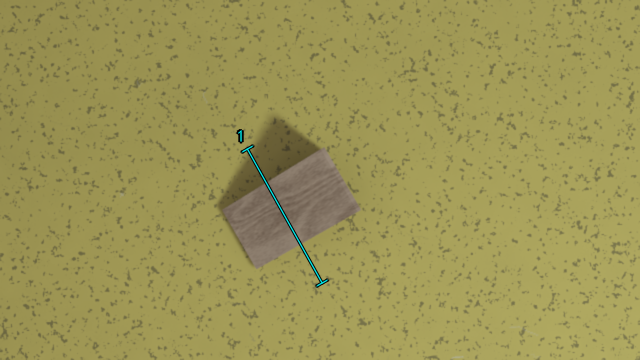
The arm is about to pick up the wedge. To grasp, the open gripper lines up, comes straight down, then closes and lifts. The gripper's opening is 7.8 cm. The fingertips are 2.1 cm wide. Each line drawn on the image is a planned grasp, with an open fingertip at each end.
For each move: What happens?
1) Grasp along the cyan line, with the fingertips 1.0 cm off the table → It's held firmly, and lifts cleanly.
